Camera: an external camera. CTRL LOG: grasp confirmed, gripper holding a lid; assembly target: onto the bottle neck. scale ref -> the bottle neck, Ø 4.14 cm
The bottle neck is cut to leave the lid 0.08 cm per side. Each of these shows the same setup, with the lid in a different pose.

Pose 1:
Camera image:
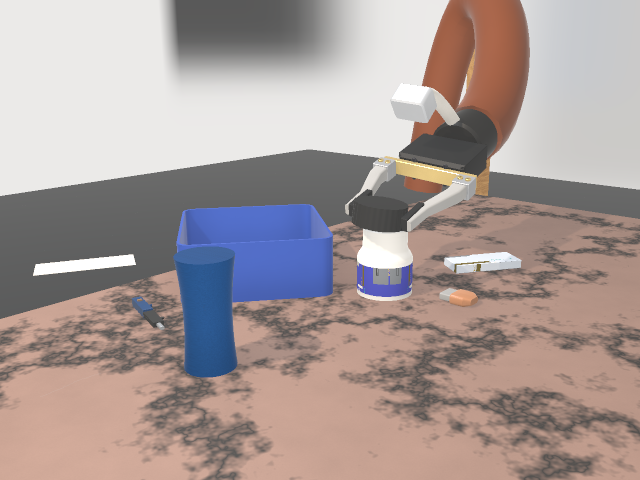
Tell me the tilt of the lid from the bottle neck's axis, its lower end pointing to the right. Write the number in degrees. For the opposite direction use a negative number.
-7
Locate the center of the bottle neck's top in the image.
(385, 227)
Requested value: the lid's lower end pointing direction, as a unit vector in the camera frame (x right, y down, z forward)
[-0.10, 0.95, 0.30]
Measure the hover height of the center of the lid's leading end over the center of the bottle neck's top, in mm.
5.8

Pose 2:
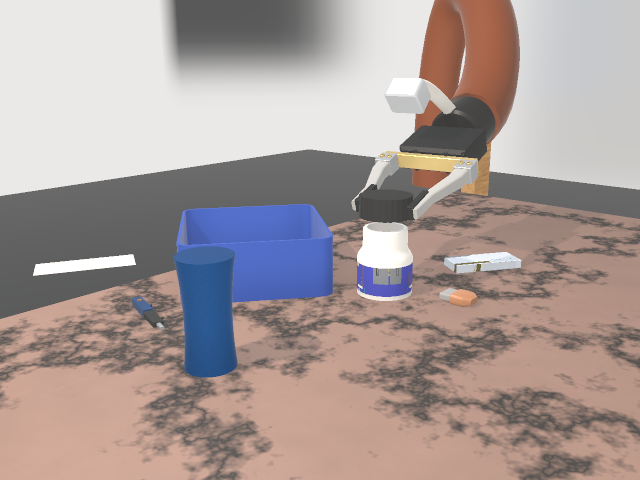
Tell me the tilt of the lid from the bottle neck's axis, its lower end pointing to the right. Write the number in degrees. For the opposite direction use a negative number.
0
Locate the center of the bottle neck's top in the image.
(385, 227)
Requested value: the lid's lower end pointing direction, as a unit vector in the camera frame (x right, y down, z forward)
[0.01, 0.96, 0.27]
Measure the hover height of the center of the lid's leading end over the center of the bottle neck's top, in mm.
10.1

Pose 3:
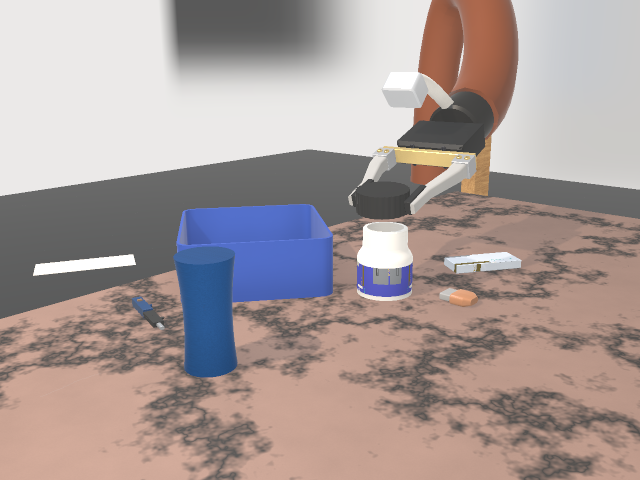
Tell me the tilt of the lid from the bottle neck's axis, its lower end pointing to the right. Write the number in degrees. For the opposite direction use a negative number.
2
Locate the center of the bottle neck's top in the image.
(385, 227)
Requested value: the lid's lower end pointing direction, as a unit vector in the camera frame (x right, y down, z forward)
[0.05, 0.93, 0.37]
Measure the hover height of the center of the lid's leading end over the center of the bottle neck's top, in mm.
16.3

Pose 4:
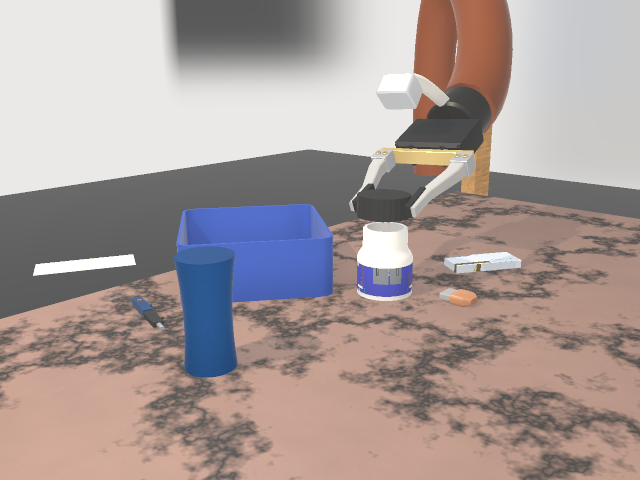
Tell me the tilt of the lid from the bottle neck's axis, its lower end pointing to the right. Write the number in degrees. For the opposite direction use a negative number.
0
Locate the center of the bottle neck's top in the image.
(385, 227)
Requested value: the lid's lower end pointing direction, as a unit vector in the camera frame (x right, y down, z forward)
[0.00, 0.96, 0.26]
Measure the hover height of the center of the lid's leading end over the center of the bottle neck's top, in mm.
10.8

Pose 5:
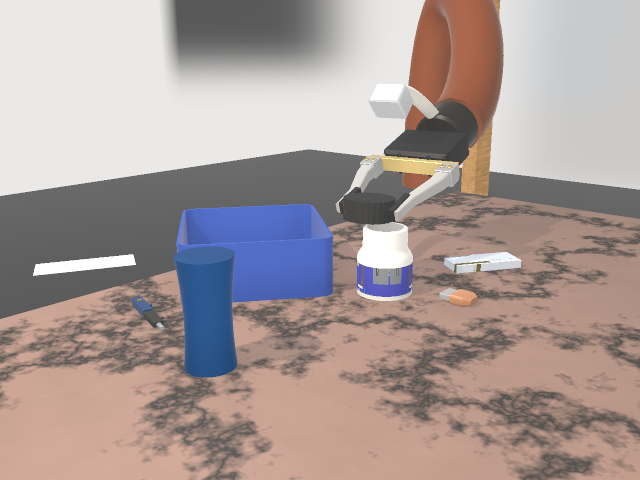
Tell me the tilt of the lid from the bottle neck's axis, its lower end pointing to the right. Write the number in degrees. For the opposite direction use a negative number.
-2
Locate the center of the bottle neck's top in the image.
(385, 227)
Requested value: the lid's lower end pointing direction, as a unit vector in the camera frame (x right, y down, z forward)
[-0.03, 0.96, 0.26]
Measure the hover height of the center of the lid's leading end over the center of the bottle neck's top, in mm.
3.6

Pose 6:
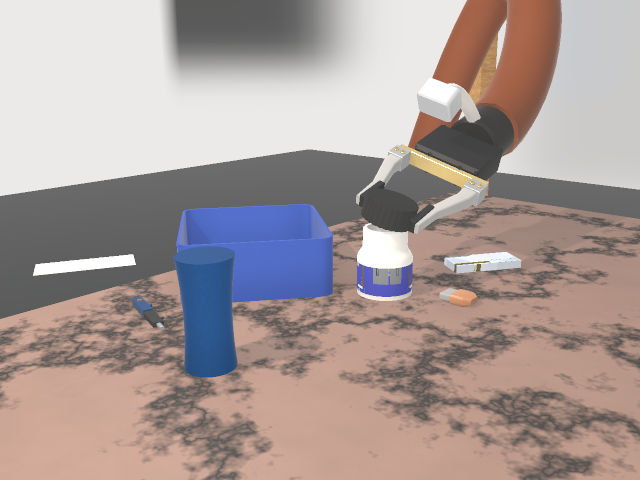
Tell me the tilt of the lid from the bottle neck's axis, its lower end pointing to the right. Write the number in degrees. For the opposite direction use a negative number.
-16
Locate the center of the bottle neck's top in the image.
(385, 227)
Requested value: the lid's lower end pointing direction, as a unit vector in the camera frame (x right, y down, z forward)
[-0.25, 0.88, 0.41]
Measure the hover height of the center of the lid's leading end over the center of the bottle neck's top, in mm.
7.5

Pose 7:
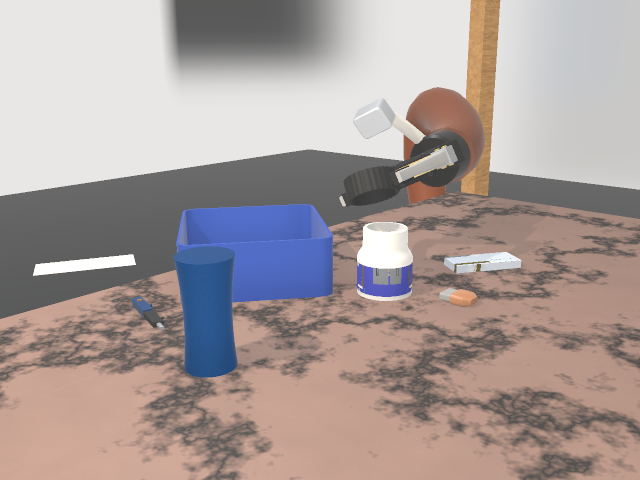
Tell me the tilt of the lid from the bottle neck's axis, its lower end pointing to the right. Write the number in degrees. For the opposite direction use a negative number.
14
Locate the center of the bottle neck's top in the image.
(385, 227)
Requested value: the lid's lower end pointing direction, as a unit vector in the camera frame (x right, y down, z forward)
[0.21, 0.95, -0.22]
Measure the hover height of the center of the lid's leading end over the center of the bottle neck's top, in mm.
26.8

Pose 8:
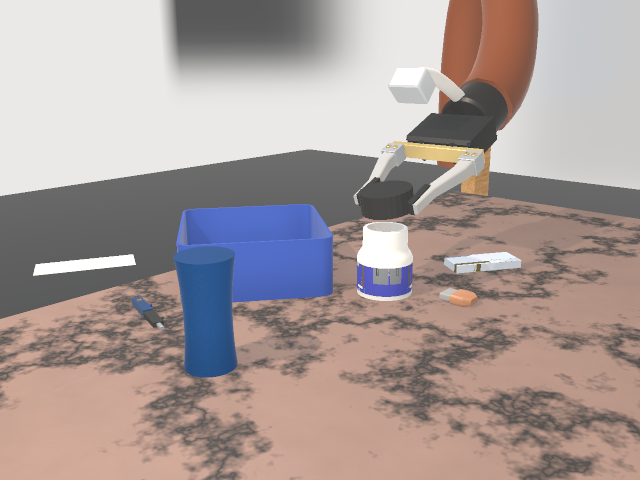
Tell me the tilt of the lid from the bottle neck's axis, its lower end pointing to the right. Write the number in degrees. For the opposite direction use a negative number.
8
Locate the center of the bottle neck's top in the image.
(385, 227)
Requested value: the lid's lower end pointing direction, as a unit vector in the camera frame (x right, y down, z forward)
[0.16, 0.92, 0.37]
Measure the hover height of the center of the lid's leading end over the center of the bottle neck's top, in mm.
16.2
